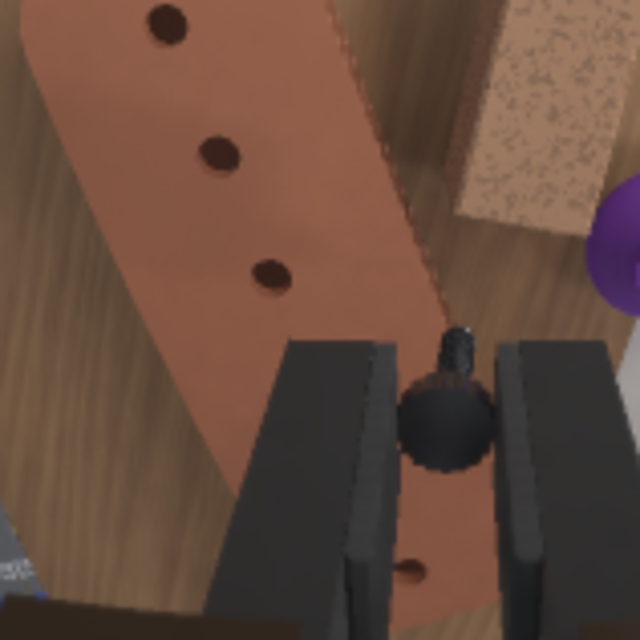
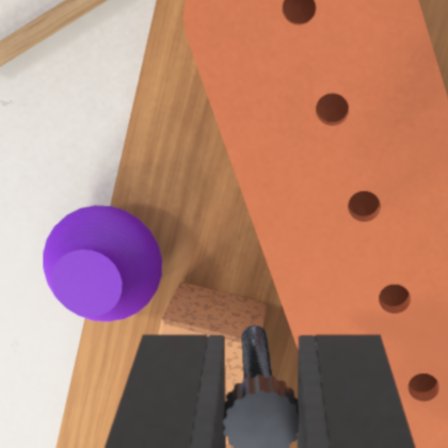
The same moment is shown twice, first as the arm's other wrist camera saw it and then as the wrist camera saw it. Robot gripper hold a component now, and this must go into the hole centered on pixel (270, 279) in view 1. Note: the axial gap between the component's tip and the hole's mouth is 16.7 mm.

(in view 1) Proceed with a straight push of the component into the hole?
No. Swing the component's rear end 9° to the right and 3° further from the camera, pivoting on its tip. Shift the component 21.9 mm to the left. Then slide it straight in.

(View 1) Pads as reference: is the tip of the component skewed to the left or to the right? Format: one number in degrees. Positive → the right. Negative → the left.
4
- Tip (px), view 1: (458, 341)
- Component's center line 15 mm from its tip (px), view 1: (449, 403)
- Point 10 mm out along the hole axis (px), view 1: (264, 313)
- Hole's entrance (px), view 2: (394, 298)
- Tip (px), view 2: (254, 336)
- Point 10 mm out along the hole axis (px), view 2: (399, 326)
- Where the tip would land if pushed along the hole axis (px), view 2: (264, 289)
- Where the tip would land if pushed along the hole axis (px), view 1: (445, 280)

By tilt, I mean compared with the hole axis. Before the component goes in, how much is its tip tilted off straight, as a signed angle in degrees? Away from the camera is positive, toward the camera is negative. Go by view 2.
-3°

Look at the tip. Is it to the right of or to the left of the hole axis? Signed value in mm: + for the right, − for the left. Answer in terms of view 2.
-21.9

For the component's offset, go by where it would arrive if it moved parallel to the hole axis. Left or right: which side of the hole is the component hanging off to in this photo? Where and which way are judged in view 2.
left

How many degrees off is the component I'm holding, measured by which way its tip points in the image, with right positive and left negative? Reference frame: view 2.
-9°
